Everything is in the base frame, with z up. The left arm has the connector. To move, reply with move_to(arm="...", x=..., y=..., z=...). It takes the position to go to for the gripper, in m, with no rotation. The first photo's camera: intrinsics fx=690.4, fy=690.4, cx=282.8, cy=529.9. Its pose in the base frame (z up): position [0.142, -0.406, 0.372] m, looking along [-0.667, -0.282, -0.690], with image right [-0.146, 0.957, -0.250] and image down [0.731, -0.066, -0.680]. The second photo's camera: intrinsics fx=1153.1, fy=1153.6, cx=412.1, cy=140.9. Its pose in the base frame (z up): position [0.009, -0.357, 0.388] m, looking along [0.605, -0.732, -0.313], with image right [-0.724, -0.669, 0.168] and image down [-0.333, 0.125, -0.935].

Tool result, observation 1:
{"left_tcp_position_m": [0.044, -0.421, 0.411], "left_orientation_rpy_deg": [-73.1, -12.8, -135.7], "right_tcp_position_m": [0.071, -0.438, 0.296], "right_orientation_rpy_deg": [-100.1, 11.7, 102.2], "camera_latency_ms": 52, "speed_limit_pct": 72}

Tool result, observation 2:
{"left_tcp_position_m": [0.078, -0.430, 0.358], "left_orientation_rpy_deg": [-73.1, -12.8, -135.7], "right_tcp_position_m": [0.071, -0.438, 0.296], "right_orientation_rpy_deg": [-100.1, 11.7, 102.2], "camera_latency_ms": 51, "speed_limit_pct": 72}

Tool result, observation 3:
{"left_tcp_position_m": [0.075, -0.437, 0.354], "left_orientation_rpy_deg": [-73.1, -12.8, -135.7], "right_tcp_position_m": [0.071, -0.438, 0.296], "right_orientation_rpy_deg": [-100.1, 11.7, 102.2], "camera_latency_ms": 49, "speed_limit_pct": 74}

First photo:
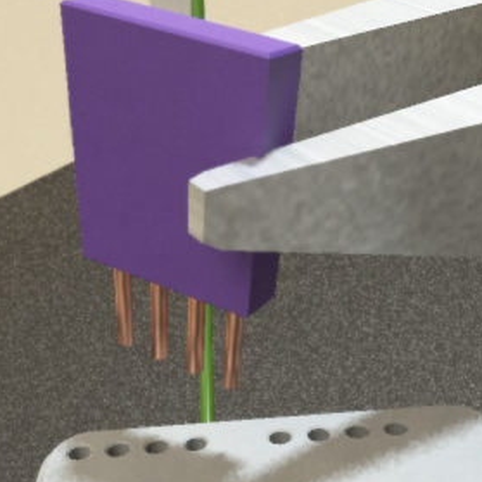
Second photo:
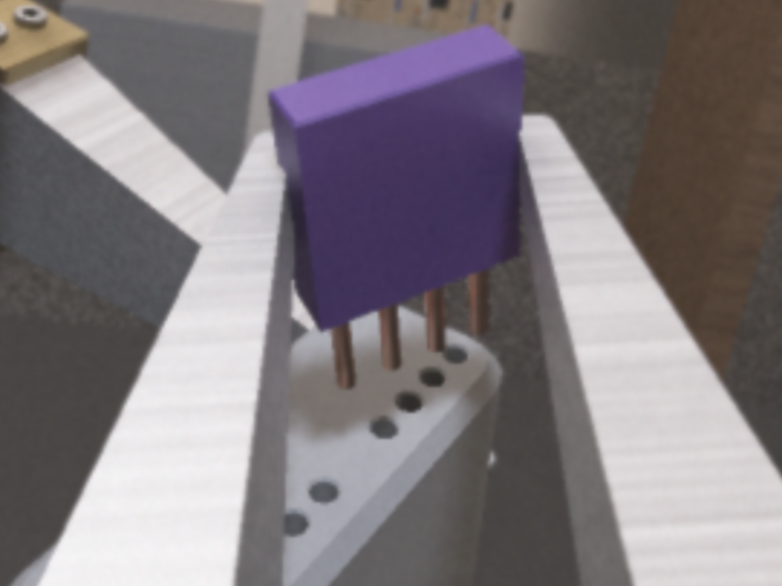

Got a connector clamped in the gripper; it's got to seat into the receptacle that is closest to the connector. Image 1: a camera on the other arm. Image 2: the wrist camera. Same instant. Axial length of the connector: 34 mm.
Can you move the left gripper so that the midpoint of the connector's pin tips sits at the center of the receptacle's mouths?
move_to(arm="left", x=0.079, y=-0.445, z=0.345)
